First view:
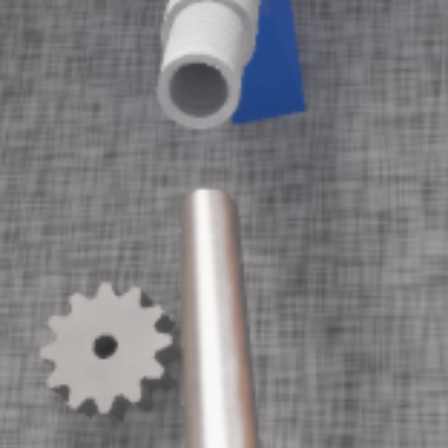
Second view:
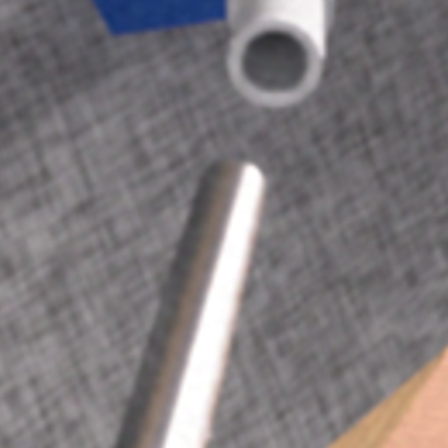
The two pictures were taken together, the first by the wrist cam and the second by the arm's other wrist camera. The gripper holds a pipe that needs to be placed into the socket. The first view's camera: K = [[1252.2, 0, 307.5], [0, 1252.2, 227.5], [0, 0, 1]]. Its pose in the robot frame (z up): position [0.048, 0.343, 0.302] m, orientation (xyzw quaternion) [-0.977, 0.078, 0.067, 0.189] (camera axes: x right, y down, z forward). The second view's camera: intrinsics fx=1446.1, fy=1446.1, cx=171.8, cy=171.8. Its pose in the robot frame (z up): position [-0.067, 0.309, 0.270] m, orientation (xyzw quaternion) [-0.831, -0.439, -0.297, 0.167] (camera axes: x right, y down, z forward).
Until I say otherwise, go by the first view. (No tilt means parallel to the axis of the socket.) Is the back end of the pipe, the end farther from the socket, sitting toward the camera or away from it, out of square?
Away from it
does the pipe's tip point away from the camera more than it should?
no
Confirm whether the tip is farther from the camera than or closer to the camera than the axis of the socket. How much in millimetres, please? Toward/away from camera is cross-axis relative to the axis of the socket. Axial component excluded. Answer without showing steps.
5.1 mm farther
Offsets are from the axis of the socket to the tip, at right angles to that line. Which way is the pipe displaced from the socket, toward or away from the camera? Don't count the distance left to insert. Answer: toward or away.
away
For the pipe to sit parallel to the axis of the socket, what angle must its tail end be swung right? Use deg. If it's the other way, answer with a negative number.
-7
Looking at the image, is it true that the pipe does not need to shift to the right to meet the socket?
Yes
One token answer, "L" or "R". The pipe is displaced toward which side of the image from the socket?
R
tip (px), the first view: (208, 213)
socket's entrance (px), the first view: (198, 91)
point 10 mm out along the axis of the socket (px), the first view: (194, 113)
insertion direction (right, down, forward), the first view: [0.00, -0.50, 0.87]
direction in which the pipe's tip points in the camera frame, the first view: [-0.10, -0.59, 0.80]
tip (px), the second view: (232, 189)
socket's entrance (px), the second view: (274, 63)
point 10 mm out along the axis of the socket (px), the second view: (272, 86)
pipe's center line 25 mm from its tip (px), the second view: (203, 292)
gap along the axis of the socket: 36.4 mm
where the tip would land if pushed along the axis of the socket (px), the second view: (245, 93)
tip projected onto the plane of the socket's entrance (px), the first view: (221, 120)
